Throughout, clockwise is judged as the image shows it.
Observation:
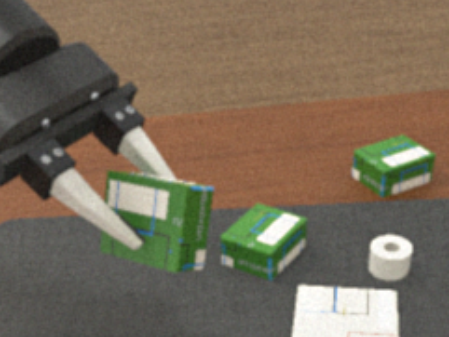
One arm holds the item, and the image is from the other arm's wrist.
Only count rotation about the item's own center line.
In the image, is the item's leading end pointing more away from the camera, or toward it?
toward
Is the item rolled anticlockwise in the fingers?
no
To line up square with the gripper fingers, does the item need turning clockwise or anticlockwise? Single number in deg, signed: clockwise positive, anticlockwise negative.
-28.3
